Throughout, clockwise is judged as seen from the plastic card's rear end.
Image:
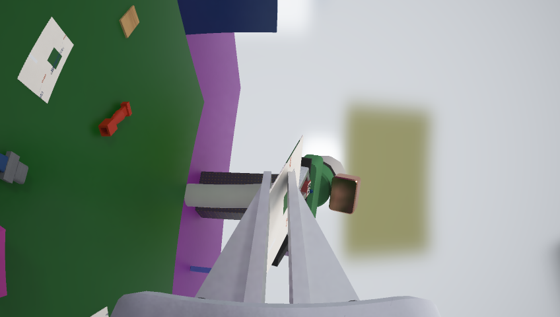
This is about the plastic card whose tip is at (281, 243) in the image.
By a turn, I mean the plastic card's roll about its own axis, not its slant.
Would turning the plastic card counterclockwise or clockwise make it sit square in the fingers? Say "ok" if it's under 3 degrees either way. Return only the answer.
Counterclockwise
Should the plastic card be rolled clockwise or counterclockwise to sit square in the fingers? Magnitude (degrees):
23 degrees counterclockwise
